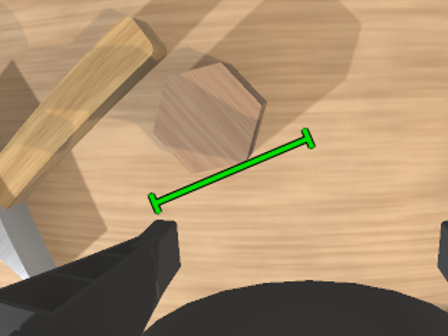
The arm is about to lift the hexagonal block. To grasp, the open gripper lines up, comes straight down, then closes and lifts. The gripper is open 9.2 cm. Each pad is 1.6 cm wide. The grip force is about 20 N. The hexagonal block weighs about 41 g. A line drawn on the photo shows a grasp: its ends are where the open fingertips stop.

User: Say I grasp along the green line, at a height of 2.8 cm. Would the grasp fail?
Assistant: Yes
